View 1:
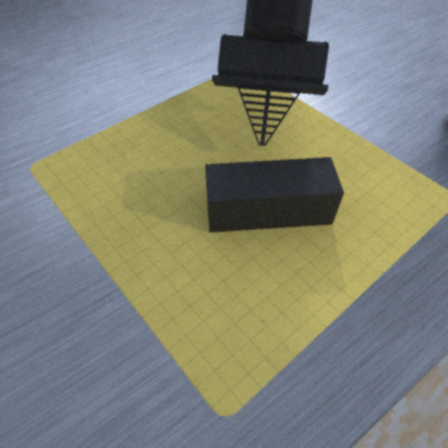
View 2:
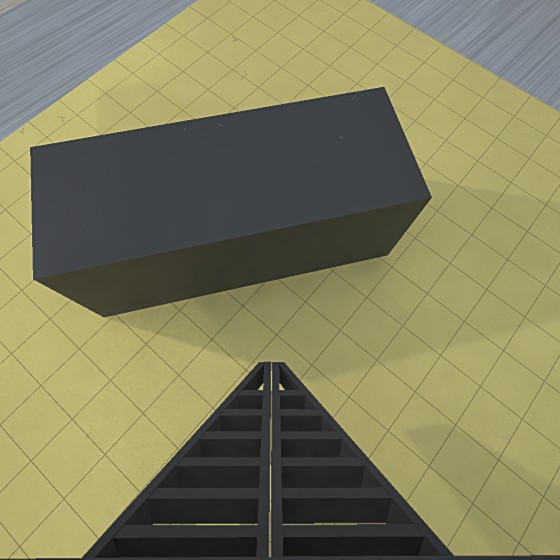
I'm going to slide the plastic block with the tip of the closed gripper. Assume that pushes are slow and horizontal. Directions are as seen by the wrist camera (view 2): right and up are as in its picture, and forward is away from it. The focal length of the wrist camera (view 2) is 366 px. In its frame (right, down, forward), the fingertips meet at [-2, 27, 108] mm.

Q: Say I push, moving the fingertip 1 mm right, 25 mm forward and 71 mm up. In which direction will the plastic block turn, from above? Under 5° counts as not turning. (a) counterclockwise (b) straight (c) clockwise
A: a

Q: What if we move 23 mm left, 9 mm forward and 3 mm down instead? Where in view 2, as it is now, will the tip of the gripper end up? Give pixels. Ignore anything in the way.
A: [199, 372]

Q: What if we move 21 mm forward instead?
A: [272, 357]
